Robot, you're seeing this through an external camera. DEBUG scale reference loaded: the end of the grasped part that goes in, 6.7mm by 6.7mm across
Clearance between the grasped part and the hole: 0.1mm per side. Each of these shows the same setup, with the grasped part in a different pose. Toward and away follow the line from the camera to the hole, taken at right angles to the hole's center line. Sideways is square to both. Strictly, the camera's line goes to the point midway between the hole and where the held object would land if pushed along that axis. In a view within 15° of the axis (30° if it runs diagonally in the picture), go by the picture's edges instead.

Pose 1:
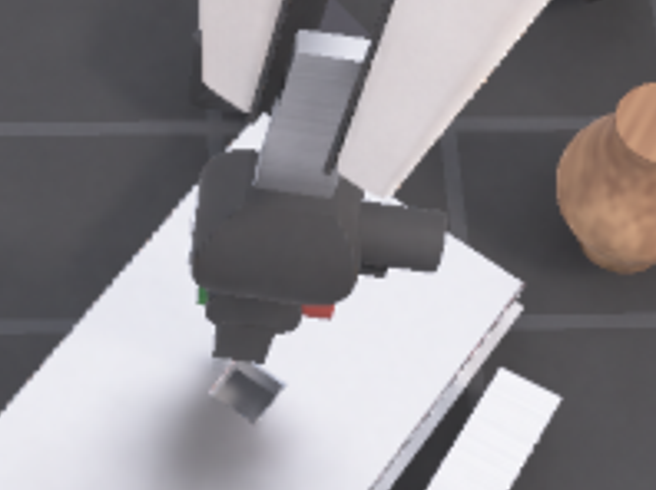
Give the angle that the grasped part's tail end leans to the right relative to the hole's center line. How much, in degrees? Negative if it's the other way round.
0.0
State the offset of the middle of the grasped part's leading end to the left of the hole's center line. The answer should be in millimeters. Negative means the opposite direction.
3
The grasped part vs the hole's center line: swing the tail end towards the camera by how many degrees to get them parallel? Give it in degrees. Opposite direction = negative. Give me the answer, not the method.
0.0
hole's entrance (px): (247, 388)
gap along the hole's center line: 5 mm

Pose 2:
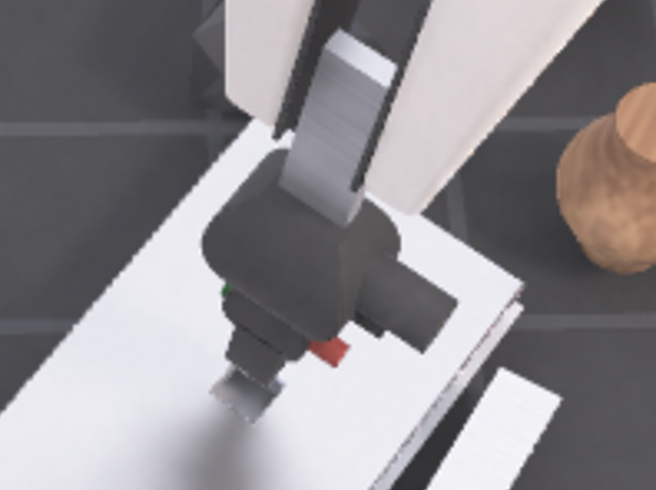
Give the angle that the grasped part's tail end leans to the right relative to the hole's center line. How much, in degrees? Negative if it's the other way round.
0.0
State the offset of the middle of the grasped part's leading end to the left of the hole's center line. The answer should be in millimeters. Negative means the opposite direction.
0
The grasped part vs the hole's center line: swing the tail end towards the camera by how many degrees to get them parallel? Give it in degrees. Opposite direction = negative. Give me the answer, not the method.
0.0
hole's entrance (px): (247, 388)
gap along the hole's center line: 8 mm
